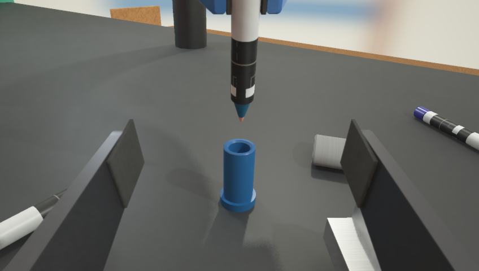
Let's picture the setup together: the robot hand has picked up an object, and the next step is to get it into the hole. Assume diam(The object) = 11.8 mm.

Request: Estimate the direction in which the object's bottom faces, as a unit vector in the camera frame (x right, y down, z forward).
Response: [-0.03, 0.72, 0.70]

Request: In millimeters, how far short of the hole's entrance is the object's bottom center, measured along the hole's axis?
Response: 14.6 mm

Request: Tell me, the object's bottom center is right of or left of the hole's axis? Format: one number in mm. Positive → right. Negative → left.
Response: 0.5

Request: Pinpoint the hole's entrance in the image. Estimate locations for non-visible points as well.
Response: (239, 146)

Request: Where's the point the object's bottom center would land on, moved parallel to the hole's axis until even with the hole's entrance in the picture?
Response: (240, 144)

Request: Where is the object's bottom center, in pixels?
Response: (241, 121)

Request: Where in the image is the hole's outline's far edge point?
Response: (239, 140)

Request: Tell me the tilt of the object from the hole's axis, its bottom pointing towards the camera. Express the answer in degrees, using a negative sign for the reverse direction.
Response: -15.9

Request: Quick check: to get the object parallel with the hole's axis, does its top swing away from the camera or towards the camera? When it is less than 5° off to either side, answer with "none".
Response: Away

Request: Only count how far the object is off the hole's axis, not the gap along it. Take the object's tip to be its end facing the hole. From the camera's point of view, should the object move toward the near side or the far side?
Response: Toward the near side.

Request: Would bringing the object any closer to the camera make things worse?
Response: No

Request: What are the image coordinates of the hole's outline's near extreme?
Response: (239, 152)
